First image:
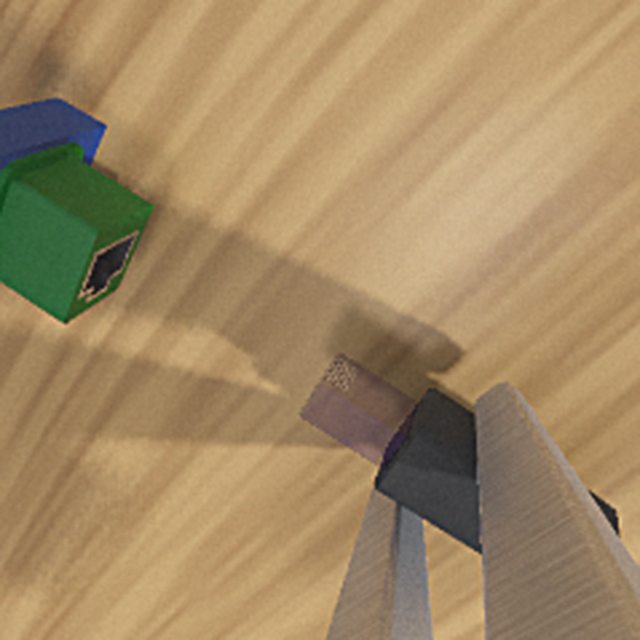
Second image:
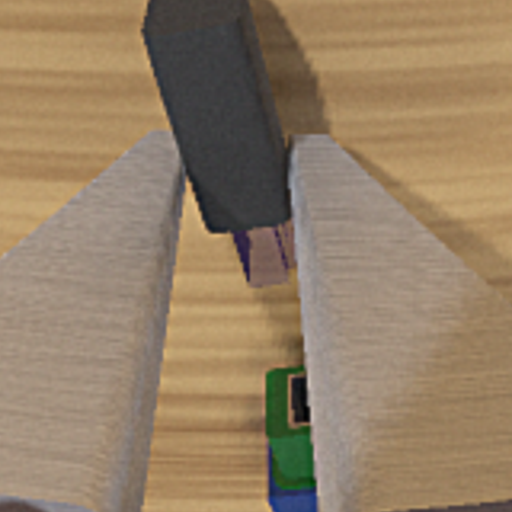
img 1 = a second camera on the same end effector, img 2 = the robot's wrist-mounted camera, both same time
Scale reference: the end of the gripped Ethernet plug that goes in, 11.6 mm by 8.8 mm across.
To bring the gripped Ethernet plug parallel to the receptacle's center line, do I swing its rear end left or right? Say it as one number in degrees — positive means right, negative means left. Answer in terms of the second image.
0
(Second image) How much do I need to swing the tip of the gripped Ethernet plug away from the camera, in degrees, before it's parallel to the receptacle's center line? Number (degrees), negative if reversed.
0
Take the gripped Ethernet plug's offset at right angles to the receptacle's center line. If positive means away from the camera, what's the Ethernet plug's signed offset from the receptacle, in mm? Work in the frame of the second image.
+3 mm
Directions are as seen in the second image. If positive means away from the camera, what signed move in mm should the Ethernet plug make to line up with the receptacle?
-3 mm
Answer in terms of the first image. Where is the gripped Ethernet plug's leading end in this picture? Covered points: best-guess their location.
(318, 382)
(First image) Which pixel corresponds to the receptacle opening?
(109, 262)
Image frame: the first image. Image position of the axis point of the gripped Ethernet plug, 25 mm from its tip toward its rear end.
(456, 469)
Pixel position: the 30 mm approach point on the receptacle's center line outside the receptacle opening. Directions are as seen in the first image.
(273, 367)
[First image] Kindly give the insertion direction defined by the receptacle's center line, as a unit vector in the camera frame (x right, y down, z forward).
[-0.84, -0.53, -0.14]
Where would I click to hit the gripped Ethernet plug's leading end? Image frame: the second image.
(269, 262)
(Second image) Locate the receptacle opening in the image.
(309, 398)
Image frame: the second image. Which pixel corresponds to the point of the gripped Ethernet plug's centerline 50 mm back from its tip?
(196, 16)
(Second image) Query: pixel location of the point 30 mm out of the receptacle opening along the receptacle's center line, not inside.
(278, 301)
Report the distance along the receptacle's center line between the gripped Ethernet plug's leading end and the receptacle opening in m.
0.037 m
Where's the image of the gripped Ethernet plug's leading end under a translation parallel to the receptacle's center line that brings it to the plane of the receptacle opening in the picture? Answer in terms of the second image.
(308, 385)
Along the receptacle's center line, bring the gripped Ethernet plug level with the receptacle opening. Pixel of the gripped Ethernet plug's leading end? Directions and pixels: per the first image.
(120, 256)
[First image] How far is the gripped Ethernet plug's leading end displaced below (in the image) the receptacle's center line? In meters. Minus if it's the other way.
-0.002
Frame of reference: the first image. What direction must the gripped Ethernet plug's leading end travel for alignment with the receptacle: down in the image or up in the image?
Down
